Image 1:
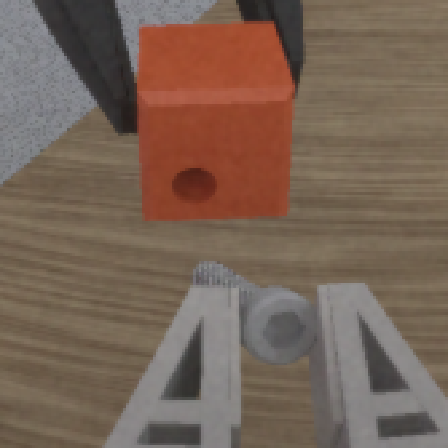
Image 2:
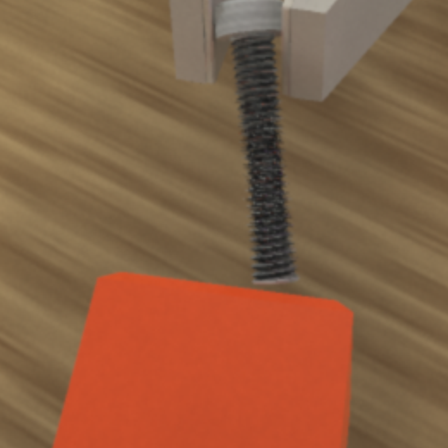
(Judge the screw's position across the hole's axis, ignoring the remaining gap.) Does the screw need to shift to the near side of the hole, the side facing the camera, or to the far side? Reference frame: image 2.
near

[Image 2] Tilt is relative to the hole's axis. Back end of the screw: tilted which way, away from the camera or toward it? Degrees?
Toward the camera, 30.1°

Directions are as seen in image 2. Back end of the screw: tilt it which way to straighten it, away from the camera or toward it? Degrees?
Away from the camera, 30.1°

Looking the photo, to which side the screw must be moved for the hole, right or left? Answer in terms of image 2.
Right

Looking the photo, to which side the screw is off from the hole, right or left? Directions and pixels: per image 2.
Left

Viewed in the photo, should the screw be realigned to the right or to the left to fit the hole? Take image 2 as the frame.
Right

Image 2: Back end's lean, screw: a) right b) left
b

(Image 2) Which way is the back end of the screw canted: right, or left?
It's canted left.

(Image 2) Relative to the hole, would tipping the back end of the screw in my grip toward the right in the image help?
Yes
